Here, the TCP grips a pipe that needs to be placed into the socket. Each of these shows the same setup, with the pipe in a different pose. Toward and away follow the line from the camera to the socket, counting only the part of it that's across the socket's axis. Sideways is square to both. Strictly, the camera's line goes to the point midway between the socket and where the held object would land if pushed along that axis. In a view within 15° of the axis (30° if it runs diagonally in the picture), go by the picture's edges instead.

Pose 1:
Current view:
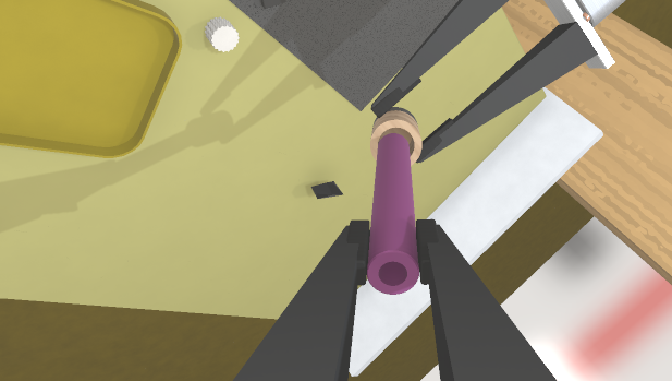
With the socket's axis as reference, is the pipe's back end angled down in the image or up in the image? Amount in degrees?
5° down
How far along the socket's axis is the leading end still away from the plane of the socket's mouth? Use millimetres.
Hard to tell from nearly end-on: probably 0 to 15 mm. A side view would settle it.

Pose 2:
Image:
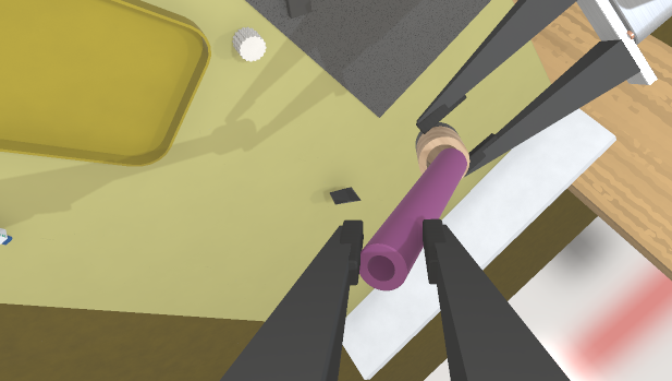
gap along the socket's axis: 5.3 mm
